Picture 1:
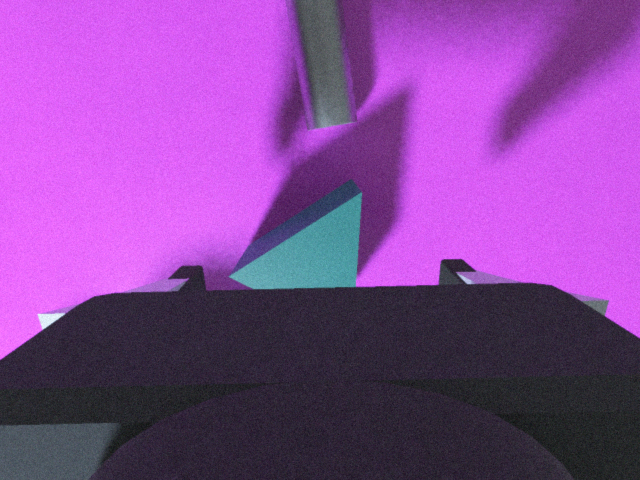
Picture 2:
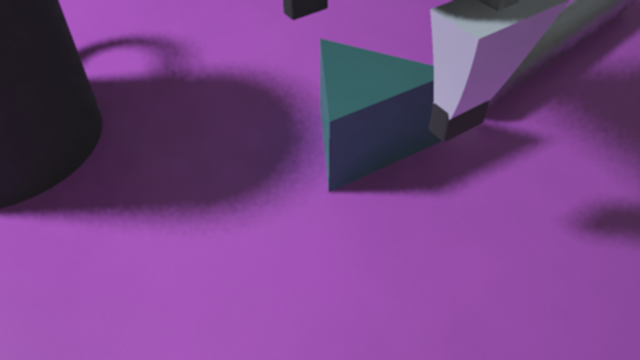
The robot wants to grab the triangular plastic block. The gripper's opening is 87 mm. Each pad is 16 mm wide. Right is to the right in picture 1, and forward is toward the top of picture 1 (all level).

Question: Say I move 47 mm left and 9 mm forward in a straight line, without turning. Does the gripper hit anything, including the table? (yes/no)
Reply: no
